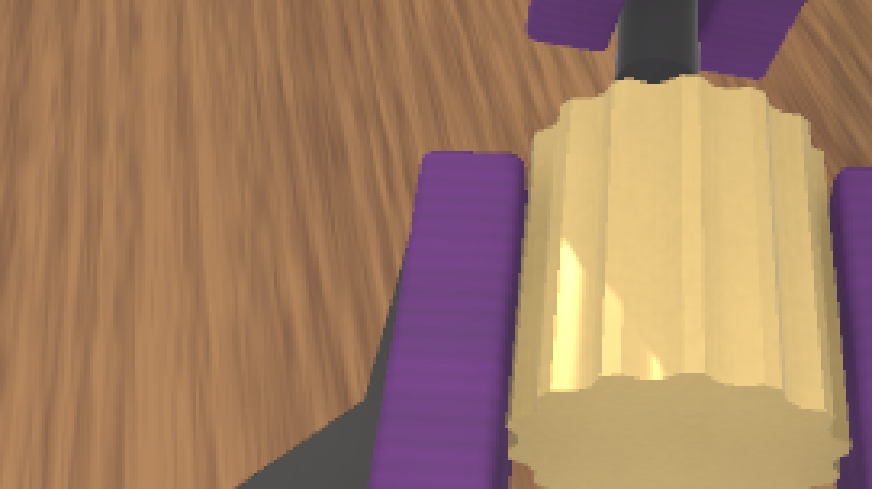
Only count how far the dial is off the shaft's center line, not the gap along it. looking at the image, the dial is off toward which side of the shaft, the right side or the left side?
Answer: the right side
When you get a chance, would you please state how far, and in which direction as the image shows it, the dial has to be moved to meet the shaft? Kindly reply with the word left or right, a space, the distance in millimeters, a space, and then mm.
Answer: left 1.7 mm
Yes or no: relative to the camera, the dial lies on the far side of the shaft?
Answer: No
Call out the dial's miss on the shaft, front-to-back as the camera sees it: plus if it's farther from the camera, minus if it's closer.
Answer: -0.6 mm
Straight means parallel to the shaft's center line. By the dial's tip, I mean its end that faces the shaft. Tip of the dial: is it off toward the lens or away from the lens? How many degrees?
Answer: Toward the lens, 5°
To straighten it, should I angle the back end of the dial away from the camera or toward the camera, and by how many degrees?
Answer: Toward the camera, 5 degrees
